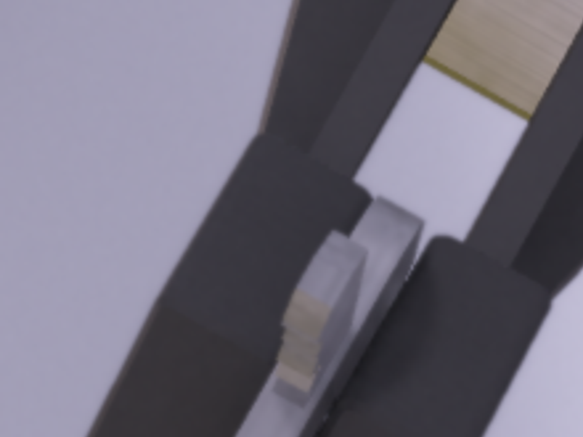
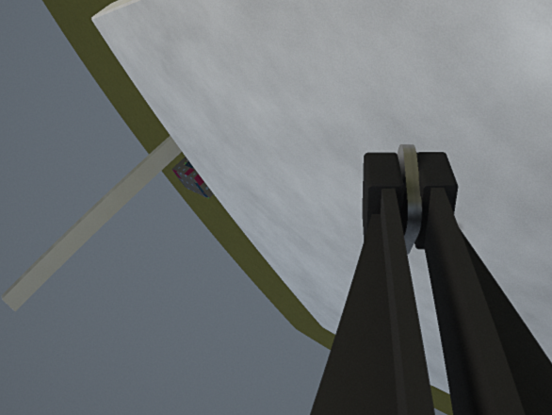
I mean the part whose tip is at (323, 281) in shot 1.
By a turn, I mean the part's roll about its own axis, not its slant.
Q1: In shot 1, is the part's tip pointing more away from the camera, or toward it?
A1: toward
